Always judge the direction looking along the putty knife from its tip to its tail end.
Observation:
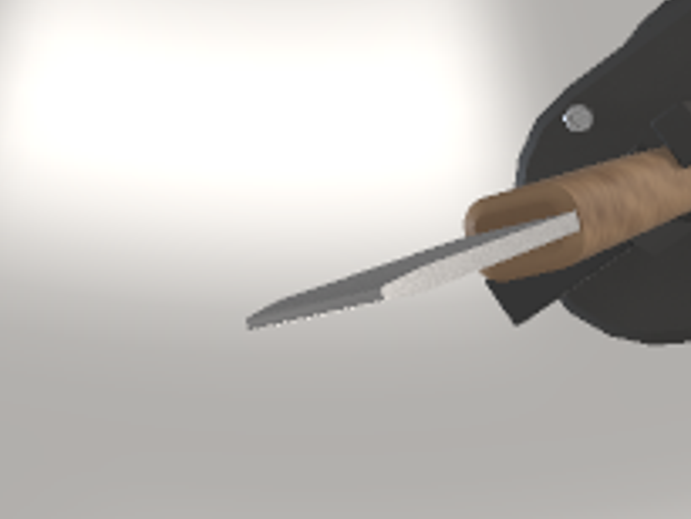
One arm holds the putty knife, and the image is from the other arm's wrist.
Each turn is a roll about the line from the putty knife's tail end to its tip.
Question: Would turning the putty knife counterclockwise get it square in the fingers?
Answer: yes
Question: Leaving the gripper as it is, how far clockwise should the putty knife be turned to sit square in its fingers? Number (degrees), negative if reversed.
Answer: -21
